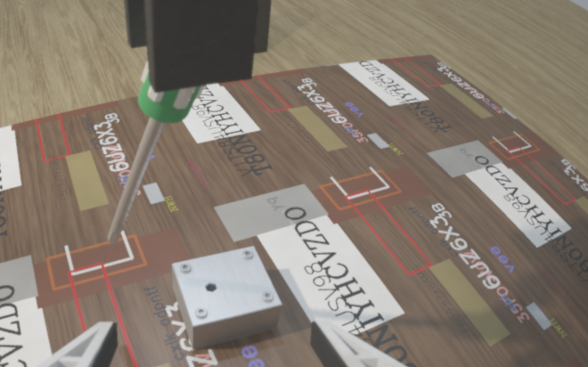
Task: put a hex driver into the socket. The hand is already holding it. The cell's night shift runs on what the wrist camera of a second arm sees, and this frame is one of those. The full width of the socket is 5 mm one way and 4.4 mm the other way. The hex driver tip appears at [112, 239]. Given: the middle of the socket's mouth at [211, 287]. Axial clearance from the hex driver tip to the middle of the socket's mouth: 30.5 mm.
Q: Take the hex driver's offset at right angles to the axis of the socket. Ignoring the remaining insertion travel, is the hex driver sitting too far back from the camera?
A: Yes.
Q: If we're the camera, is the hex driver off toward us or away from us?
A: away from us
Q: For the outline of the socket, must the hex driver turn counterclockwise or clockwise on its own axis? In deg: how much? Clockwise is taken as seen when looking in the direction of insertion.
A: Can't tell exactly from this view: probably between 5 degrees clockwise and 24 degrees counterclockwise. A closer look or another angle would help.
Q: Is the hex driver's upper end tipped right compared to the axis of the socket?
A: Yes
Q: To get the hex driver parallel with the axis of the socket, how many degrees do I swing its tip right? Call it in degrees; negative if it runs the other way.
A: 16
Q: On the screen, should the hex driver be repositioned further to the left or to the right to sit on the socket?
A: It should be repositioned further to the right.
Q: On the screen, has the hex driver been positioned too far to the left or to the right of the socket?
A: It has been positioned too far to the left.
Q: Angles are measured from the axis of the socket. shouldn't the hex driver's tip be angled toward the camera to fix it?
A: yes
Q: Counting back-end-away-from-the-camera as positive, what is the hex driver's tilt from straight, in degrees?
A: -16 degrees
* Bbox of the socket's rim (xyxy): [205, 283, 216, 291]
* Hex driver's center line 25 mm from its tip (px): [123, 209]
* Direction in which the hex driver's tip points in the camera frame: [-0.31, 0.48, 0.82]
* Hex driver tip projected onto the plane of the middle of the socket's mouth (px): [120, 283]
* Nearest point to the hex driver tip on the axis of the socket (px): [212, 242]
